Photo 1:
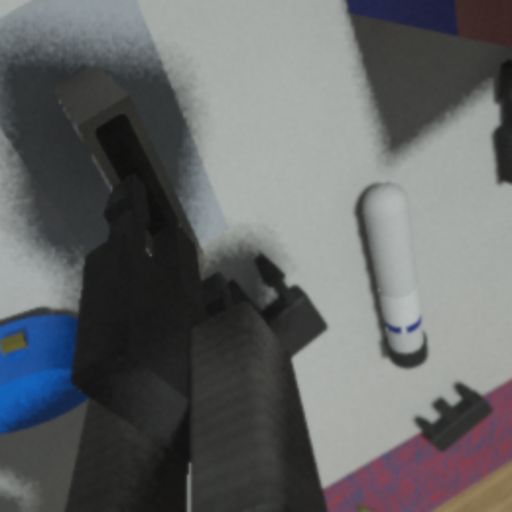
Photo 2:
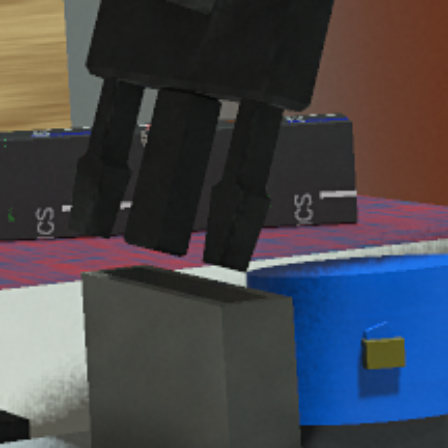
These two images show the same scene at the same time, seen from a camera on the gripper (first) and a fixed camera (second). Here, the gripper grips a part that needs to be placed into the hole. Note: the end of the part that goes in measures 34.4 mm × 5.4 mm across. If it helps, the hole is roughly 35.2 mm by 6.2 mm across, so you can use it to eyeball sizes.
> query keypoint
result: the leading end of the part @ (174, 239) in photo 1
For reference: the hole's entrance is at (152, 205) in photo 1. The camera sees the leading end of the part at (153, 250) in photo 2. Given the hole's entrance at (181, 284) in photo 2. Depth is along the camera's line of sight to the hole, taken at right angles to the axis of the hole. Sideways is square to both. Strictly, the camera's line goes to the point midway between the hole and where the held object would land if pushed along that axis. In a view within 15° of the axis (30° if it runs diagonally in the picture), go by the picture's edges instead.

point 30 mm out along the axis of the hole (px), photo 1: (218, 290)
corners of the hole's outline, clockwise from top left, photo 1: (92, 130), (124, 111), (199, 262), (174, 277)
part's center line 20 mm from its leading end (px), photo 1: (180, 311)
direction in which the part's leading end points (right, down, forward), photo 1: [-0.08, -0.71, 0.70]
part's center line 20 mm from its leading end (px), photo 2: (188, 102)
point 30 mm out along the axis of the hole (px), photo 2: (167, 52)
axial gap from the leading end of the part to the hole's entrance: 4 mm
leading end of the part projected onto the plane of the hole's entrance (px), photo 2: (155, 278)
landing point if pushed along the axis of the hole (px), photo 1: (167, 230)
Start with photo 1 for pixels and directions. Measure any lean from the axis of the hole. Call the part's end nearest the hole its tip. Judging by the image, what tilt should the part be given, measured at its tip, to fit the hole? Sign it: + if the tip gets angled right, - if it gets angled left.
-18°
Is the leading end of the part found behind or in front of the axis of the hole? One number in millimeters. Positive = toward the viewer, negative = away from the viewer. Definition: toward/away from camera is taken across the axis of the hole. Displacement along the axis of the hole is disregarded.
-7
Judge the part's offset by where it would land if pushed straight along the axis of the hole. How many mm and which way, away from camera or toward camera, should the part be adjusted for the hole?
7 mm toward the camera.
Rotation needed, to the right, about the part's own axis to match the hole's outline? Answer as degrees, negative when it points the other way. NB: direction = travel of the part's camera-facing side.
13
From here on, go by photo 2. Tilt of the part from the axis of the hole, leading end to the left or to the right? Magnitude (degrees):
left, 17°
